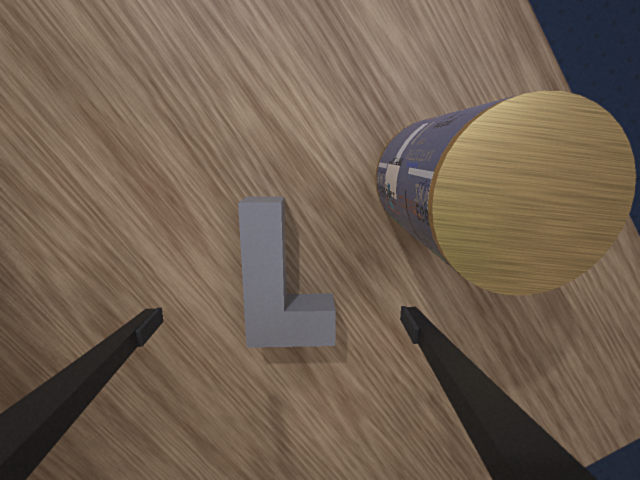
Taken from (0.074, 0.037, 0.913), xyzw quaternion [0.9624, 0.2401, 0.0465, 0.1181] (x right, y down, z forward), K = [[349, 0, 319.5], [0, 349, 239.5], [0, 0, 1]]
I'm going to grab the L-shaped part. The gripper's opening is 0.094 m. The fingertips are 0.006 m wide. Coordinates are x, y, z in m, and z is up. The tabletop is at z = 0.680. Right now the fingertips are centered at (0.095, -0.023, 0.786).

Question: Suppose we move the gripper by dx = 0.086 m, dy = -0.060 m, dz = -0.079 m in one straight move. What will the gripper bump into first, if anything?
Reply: Nothing

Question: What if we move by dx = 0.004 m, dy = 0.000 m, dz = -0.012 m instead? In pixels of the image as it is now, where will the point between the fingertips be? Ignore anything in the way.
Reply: (292, 304)

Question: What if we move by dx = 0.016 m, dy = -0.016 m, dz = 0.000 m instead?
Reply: (299, 361)
